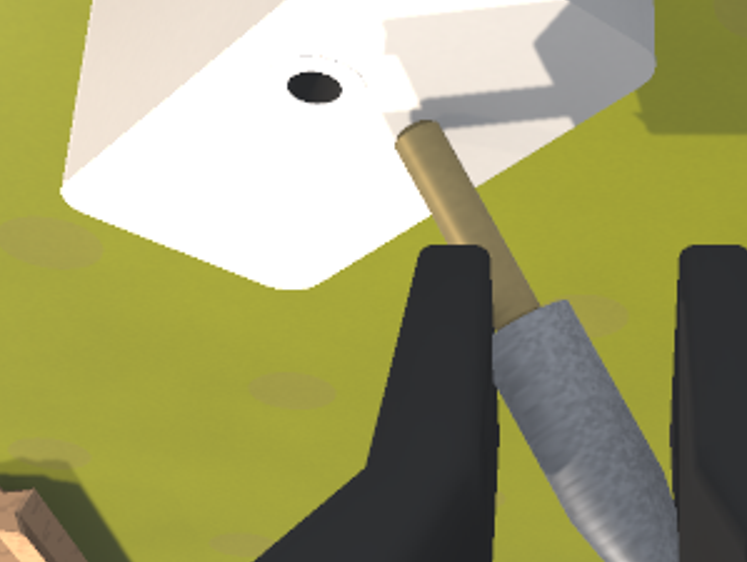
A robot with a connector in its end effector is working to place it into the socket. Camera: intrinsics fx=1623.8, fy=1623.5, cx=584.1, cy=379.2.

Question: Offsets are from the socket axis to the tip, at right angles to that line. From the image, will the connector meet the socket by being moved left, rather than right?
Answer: Yes

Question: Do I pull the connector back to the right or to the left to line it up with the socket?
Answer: left

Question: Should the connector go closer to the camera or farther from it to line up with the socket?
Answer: Closer

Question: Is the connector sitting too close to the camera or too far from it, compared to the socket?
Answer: Too far

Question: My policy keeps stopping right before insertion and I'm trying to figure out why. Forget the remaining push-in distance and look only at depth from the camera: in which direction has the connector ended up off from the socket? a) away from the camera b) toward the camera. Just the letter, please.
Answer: a

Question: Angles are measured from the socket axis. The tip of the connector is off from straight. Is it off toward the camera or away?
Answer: toward

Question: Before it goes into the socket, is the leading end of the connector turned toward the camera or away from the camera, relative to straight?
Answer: toward

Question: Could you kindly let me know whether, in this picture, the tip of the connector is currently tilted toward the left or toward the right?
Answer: The tip is tilted toward the left.

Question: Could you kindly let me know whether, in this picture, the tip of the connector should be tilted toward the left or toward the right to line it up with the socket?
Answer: The tip should be tilted toward the right.
